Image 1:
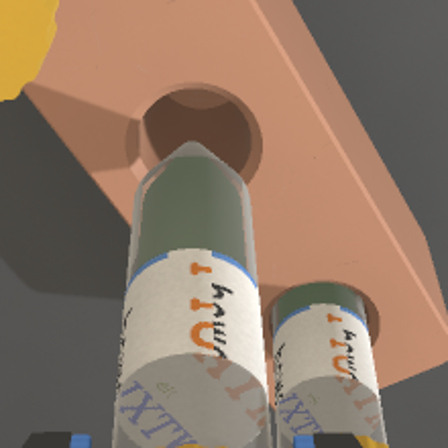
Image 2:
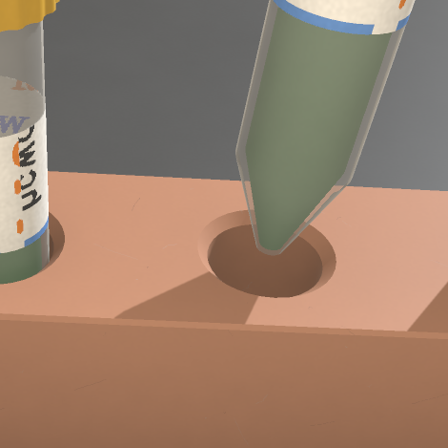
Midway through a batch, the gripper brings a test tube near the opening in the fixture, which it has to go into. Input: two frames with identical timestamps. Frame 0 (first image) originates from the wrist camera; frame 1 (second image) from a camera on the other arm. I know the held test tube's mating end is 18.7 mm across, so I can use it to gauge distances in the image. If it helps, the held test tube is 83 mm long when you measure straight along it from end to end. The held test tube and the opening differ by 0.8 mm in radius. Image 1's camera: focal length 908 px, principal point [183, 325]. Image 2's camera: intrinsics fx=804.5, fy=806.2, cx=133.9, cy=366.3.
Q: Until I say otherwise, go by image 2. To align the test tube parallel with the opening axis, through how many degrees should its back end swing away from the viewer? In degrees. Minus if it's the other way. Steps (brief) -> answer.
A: Tip at [269, 246]
30 mm back along its center line: [316, 81]
If it were straight, that would be at [306, 82]
The difference has a component of 2.9 px away from the viewer
At about 3.24 px/mm, that's 2.9 / 3.24 = 0.9 mm
Its back end leans asin(0.9 / 30) = 2° that way, so its tip points toward the viewer
Answer: -2
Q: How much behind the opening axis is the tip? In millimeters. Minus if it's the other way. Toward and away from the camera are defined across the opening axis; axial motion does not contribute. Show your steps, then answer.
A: Image 2: tip at [269, 246], opening at [266, 251]
Image 1: tip at [192, 153], opening at [193, 147]
Let g be the gap along the axis, d the offset away from image 2's camera, and s the offset to the right in image 2
s ≈ 0.3 mm
In image 2 it looks 0.8 mm out along the axis: 0.79 g + 0.61 d = 0.8
In image 1 it looks -0.2 mm across the axis (right is positive): 0.92 d + 0.39 s = -0.2
Solving: g = 1.3 mm, d = -0.3 mm
Answer: -0.3
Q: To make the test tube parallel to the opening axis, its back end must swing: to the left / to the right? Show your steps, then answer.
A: Tip at [269, 246]
30 mm back along its center line: [316, 81]
If it were straight, that would be at [306, 82]
The difference has a component of 10.3 px to the right
At about 6.97 px/mm, that's 10.3 / 6.97 = 1.5 mm
Its back end leans asin(1.5 / 30) = 3° that way, so its tip points to the left
Answer: Left
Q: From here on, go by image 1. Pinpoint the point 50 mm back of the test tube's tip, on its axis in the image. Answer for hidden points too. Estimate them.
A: [192, 345]
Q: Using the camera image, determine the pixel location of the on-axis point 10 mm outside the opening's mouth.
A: [191, 175]
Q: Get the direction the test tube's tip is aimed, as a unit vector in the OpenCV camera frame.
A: [0.01, -0.65, 0.76]
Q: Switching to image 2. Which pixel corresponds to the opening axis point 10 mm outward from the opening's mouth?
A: [277, 203]
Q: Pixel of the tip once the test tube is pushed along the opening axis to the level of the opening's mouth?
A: [268, 252]
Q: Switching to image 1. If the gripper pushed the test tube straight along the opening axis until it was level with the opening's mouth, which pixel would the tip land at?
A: [192, 149]
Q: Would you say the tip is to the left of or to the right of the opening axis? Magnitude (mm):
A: Left, 0.2 mm
